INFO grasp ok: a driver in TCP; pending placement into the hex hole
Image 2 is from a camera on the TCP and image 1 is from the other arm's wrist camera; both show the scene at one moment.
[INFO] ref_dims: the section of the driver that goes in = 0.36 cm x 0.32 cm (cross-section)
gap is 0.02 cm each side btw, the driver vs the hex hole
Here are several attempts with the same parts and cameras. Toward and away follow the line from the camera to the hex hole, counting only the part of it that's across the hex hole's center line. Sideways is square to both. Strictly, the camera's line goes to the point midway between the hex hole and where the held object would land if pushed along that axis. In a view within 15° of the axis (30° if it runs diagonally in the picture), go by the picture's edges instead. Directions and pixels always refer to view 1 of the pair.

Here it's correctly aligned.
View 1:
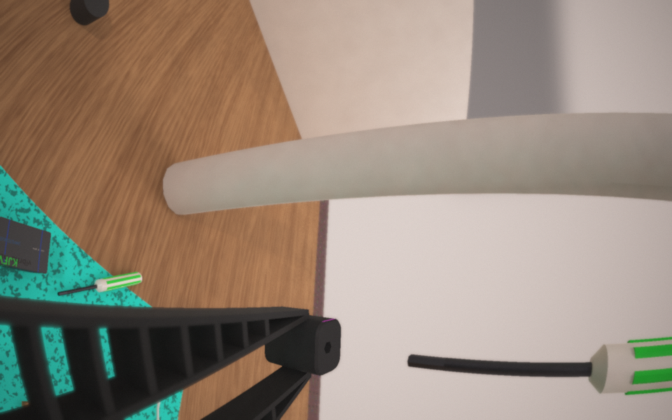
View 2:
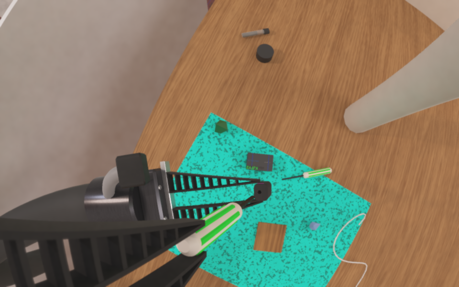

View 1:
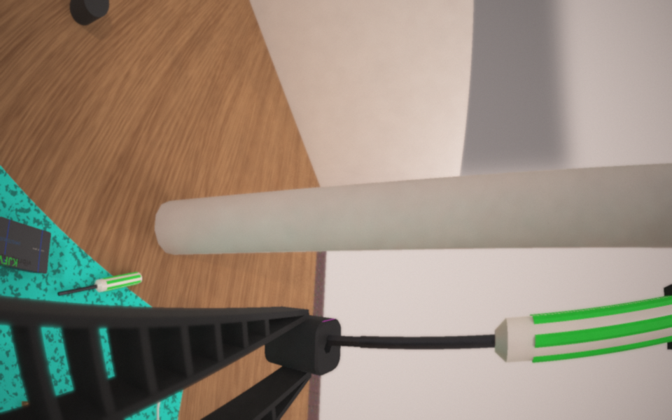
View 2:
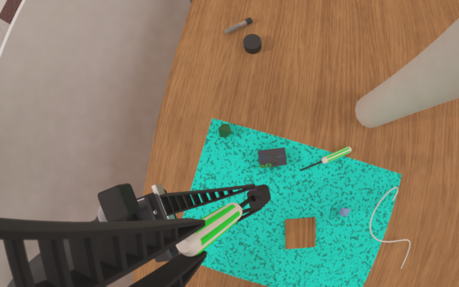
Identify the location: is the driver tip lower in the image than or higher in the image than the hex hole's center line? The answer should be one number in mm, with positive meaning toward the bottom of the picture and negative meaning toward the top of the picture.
-2.3
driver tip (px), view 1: (329, 340)
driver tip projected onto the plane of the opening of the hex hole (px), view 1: (327, 340)

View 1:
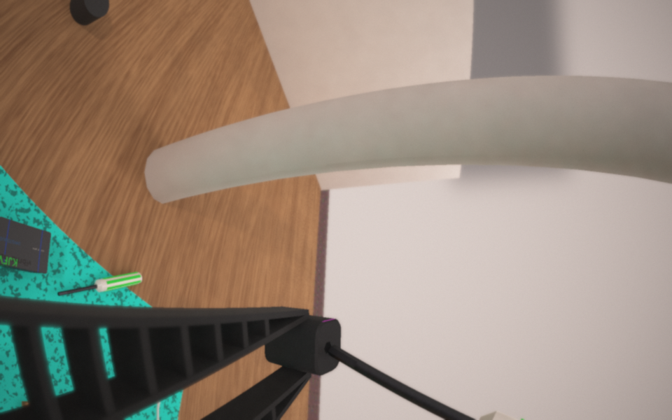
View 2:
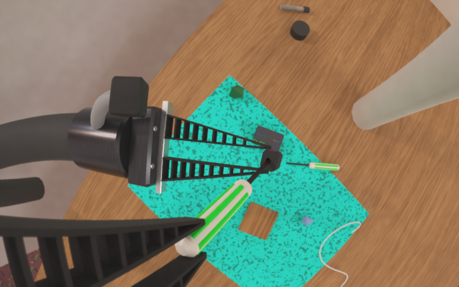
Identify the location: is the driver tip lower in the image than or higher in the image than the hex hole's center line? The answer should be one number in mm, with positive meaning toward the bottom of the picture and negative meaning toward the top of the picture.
+0.4
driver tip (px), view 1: (331, 349)
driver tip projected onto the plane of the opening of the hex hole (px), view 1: (329, 349)

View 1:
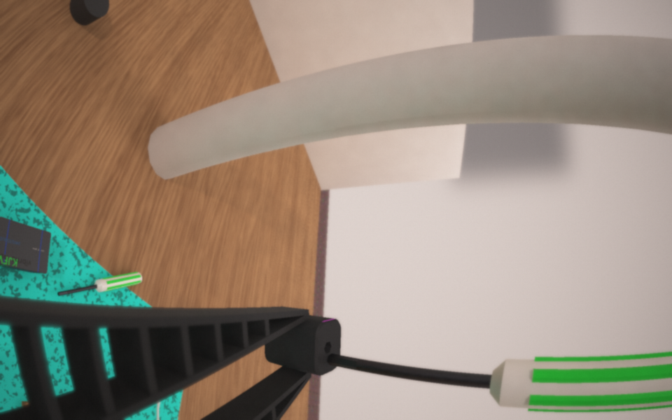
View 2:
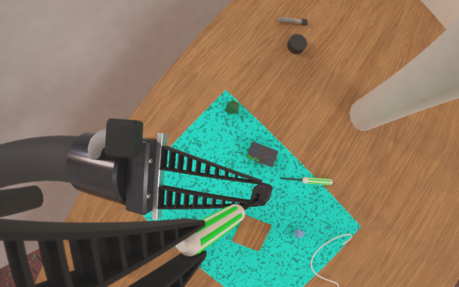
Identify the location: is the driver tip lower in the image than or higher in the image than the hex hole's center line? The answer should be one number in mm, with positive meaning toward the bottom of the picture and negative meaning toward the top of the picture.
+3.3
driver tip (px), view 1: (330, 359)
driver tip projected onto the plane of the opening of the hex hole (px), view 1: (327, 358)
